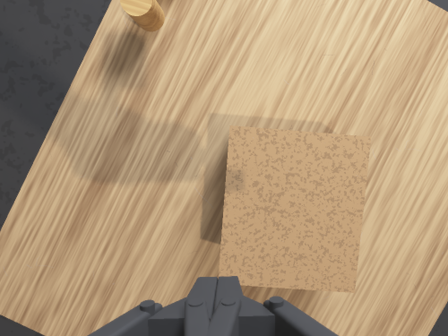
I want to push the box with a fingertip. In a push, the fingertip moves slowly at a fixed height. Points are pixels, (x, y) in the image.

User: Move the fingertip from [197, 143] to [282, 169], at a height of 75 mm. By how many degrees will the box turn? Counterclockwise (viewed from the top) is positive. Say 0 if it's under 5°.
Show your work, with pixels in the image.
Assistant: In the image, it goes mostly right.
The center of mass is at [286, 199]. Projected to the push's height, it's at [290, 206].
The push's line passes above the center of mass.
Pushing right, above the center of mass, turns it clockwise.
Answer: -19
